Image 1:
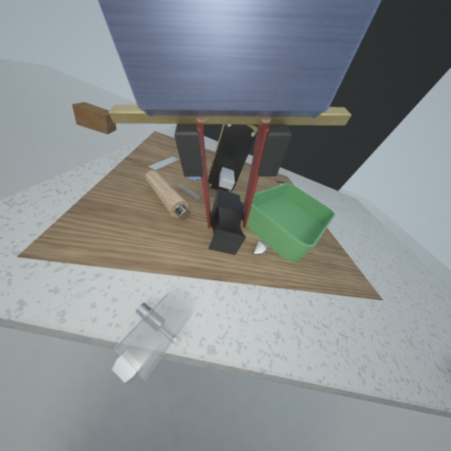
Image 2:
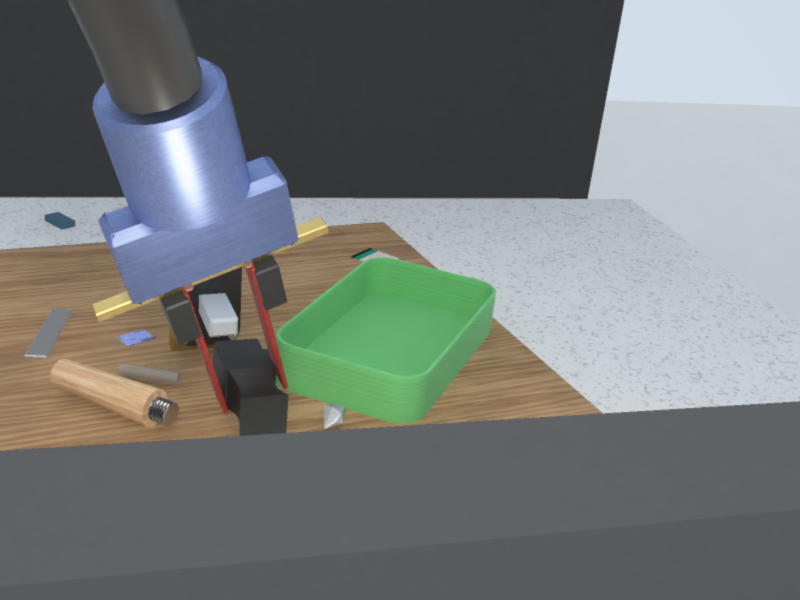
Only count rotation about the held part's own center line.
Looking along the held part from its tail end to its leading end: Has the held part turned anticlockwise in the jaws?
No
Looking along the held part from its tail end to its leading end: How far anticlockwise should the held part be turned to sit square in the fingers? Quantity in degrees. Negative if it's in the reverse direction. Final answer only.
19
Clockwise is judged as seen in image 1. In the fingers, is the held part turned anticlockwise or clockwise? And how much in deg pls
Clockwise, 19°
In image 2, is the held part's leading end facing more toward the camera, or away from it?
Away
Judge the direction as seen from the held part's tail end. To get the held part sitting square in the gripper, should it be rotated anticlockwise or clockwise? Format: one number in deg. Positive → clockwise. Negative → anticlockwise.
-19
